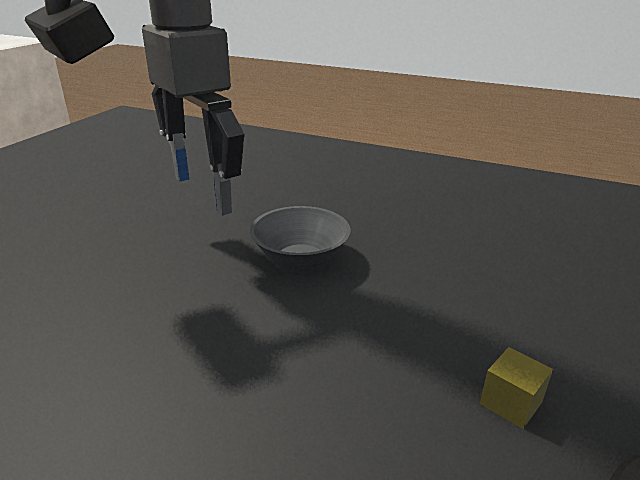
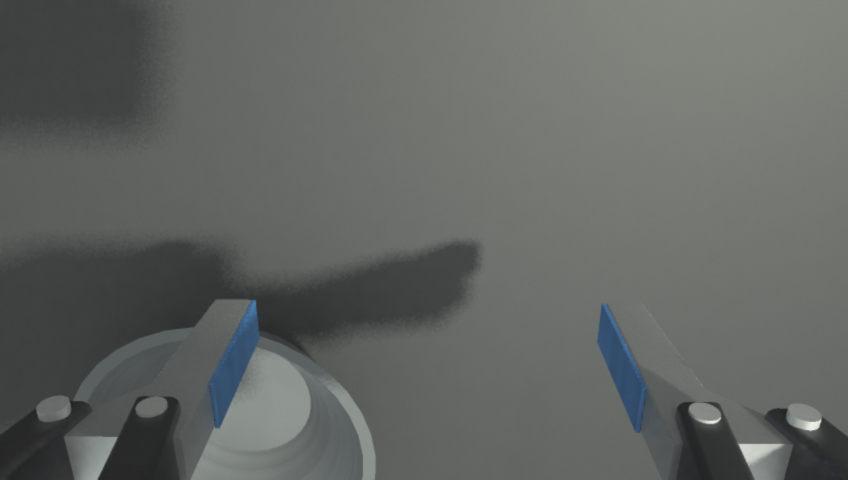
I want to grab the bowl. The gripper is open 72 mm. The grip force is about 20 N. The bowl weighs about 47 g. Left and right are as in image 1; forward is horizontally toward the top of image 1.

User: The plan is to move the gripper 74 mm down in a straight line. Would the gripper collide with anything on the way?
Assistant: Yes
